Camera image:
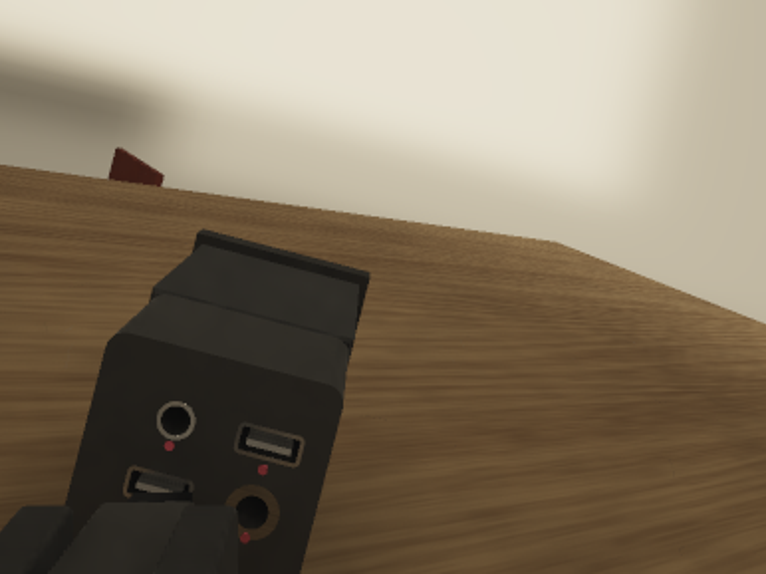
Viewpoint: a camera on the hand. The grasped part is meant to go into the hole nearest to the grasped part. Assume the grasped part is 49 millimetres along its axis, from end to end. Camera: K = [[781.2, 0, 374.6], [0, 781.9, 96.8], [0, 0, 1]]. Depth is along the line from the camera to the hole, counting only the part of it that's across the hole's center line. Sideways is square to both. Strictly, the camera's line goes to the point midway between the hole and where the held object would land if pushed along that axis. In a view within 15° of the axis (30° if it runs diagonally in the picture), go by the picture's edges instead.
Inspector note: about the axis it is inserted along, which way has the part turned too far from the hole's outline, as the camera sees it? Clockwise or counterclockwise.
counterclockwise
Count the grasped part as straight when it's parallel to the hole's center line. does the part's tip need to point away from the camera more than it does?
no
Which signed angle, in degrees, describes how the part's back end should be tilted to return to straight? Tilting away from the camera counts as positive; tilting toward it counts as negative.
+7°
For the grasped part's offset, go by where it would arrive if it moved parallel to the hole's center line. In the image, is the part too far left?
No
